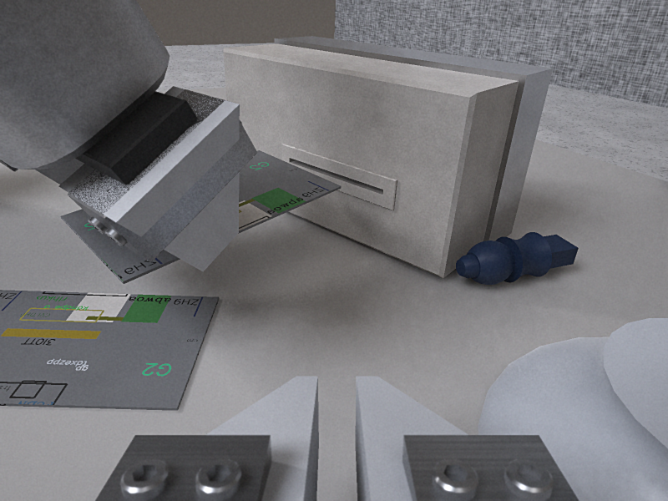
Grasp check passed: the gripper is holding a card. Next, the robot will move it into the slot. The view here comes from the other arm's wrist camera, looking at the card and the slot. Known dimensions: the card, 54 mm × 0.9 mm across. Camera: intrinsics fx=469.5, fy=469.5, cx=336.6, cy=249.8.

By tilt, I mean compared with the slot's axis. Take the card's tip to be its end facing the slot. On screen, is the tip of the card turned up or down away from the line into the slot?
up
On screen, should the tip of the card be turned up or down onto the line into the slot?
down
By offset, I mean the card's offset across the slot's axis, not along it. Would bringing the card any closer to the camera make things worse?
No
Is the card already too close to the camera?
No
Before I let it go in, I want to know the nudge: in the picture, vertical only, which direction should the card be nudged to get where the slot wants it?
Down
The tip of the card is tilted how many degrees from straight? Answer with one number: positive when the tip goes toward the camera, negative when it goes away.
+8°
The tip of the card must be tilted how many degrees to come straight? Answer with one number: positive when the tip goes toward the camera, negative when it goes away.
-8°
